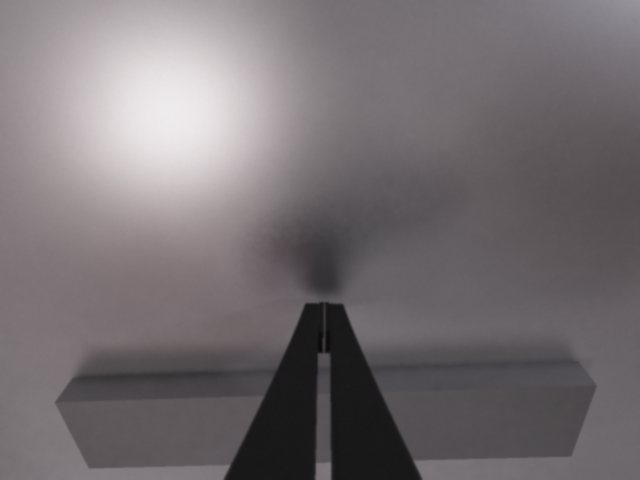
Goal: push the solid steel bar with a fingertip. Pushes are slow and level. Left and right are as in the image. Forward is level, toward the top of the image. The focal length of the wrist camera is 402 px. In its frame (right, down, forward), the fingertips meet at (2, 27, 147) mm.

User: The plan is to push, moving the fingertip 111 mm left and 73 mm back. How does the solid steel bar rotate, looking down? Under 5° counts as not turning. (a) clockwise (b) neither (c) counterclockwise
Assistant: c

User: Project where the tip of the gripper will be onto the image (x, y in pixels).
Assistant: (79, 440)

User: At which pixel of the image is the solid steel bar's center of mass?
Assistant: (322, 417)
